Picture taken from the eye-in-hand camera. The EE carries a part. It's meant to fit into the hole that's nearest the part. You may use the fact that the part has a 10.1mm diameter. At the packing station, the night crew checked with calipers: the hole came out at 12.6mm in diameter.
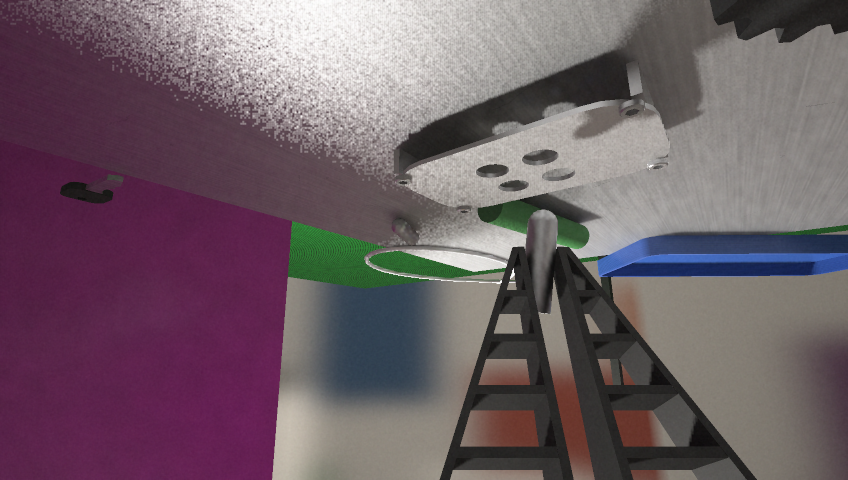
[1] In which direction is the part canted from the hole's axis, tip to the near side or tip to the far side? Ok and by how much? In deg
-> near side, 3°
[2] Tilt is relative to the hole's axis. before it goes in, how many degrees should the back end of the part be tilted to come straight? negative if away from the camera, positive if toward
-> +3°
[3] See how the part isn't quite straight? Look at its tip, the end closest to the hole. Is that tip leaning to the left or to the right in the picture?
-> Right
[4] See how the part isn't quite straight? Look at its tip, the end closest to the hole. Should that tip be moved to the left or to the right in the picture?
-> Left
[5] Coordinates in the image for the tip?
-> (544, 210)
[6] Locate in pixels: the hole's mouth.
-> (540, 157)
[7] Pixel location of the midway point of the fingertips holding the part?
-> (537, 254)
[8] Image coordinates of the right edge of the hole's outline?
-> (558, 155)
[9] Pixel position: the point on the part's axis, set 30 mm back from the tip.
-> (536, 297)
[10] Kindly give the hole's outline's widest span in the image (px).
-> 37 px
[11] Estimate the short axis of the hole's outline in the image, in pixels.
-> 15 px
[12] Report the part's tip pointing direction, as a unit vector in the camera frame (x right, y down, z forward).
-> [0.13, -0.98, 0.15]
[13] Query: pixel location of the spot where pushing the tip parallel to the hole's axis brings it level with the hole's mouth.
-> (539, 157)
